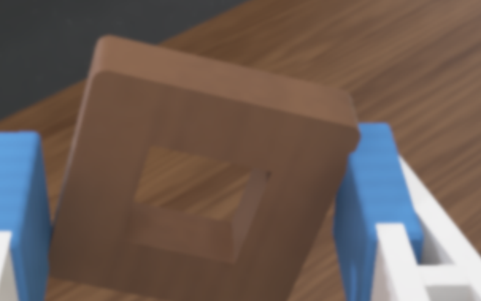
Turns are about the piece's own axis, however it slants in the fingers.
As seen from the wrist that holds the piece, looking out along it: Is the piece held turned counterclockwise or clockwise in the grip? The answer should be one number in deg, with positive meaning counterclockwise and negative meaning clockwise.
-17
